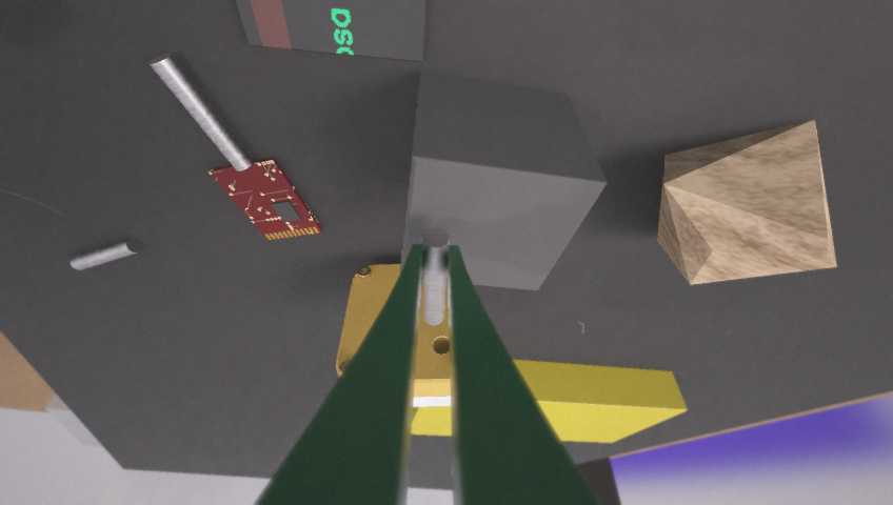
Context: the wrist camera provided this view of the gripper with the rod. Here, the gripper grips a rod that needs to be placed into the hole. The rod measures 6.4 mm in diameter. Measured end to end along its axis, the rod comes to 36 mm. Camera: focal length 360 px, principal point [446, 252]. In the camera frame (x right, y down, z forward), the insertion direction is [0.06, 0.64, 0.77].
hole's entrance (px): [441, 344]
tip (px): [433, 316]
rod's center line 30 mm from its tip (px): [435, 254]
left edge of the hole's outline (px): [432, 346]
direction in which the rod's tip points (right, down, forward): [-0.04, 0.64, 0.77]
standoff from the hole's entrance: 28.2 mm
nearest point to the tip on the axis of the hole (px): [435, 305]
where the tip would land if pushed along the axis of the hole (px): [440, 354]
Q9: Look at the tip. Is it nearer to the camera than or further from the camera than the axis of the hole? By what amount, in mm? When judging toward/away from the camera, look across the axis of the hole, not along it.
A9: nearer, 3.6 mm
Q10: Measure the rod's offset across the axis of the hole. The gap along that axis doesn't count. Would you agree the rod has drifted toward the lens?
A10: Yes
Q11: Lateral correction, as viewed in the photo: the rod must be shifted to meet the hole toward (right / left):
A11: Right
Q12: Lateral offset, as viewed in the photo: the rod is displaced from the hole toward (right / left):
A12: Left
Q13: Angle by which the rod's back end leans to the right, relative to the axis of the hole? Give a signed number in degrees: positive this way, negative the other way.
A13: 6
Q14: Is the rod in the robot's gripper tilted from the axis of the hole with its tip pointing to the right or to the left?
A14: left
